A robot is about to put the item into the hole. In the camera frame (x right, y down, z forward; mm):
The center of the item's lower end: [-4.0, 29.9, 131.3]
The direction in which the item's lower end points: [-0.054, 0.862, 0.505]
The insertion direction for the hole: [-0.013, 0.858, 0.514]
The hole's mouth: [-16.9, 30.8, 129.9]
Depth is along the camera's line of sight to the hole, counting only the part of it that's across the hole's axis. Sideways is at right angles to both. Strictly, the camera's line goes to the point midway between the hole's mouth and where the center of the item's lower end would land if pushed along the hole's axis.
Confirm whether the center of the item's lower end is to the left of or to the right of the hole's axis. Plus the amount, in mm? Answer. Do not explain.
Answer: Right, 12.9 mm
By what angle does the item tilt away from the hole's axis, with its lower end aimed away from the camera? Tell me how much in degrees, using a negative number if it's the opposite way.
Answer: 0
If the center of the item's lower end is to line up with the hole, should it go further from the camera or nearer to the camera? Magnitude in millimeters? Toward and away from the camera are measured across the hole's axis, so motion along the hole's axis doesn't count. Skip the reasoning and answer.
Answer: Nearer, 0.4 mm
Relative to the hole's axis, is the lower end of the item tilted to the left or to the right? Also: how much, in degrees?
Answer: Left, 2°
